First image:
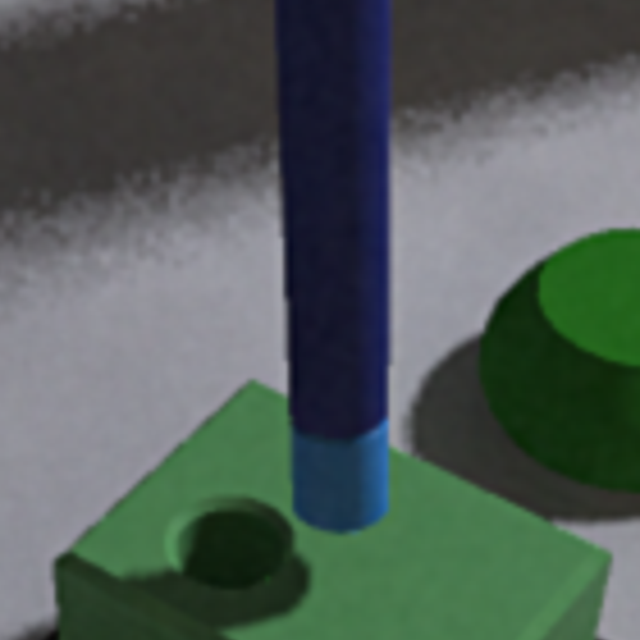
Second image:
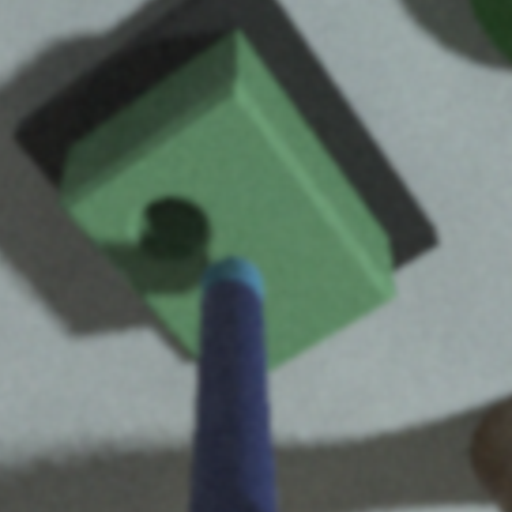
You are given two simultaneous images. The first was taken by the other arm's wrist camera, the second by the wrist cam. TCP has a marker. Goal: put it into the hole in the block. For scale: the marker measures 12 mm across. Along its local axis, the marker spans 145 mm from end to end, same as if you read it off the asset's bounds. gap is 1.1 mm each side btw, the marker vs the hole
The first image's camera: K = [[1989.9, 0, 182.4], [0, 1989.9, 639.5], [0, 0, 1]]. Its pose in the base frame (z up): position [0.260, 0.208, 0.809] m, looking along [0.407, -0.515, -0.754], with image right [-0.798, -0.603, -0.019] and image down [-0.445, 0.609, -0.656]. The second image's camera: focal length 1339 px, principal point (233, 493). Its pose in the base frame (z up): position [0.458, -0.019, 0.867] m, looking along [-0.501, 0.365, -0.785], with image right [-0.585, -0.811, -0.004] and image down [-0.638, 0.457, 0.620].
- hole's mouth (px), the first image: (229, 541)
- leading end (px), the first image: (340, 510)
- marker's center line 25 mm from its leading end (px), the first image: (337, 334)
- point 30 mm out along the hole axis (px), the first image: (229, 363)
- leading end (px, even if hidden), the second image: (231, 284)
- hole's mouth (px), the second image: (170, 232)
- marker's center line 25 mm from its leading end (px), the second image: (231, 329)
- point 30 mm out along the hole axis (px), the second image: (163, 309)
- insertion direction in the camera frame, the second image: [0.00, -0.62, 0.78]
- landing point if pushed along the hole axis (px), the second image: (231, 263)
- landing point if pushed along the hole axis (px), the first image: (338, 557)

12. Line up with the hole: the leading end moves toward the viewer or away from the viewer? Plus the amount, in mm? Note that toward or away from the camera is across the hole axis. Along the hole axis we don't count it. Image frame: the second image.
6.2 mm toward

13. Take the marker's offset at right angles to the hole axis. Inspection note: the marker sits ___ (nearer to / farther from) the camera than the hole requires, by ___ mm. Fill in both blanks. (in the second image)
Farther from, 6.2 mm

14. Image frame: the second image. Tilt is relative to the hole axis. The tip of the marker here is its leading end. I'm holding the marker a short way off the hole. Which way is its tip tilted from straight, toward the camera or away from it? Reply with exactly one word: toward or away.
away

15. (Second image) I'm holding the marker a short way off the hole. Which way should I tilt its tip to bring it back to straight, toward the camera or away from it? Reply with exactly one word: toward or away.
toward
